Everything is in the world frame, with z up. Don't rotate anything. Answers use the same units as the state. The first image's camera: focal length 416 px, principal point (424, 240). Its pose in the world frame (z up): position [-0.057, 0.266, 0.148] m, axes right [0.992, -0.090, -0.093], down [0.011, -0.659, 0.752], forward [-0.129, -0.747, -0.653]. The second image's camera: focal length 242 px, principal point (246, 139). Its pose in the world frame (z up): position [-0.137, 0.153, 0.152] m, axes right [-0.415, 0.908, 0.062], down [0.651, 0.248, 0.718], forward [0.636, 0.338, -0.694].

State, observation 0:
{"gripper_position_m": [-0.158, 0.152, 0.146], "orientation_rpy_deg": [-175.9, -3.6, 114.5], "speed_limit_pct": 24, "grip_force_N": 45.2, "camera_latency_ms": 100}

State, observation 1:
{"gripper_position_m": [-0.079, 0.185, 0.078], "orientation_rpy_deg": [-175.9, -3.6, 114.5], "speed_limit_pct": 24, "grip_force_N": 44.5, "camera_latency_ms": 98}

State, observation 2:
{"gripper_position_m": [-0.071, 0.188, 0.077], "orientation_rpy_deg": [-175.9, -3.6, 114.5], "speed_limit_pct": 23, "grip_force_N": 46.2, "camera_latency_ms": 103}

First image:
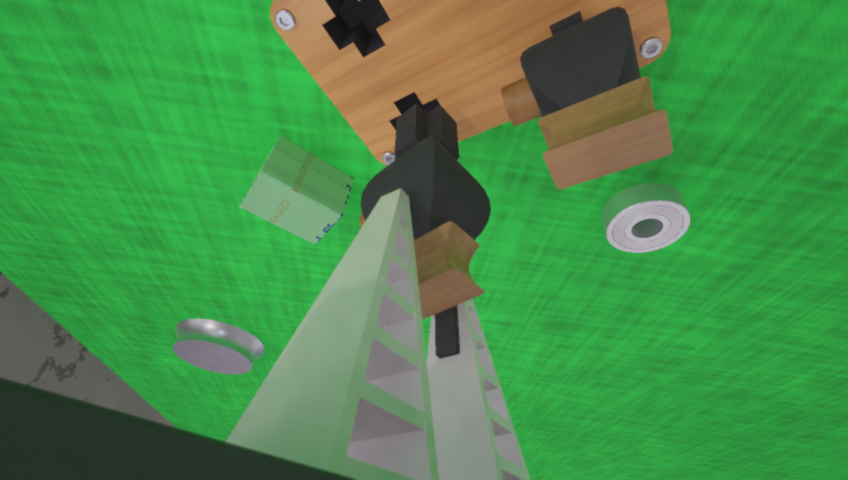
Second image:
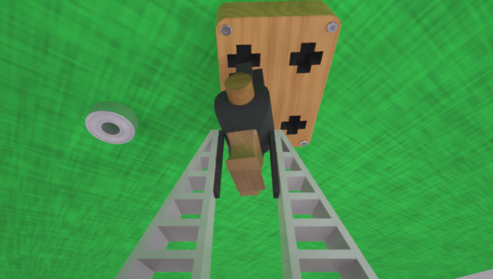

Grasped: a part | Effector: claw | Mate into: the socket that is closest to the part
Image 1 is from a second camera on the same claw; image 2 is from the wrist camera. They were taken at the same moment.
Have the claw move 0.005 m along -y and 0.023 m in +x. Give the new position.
[-0.048, 0.183, 0.077]

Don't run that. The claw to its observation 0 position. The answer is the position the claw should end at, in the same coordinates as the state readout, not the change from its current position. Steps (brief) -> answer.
Now at [-0.071, 0.188, 0.077]
Move by [-0.087, -0.036, 0.069]
x: -0.071 - 0.087 = -0.158
y: 0.188 - 0.036 = 0.152
z: 0.077 + 0.069 = 0.146
=> [-0.158, 0.152, 0.146]

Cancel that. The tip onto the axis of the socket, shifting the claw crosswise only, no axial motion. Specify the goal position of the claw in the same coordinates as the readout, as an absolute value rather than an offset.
[-0.075, 0.185, 0.077]
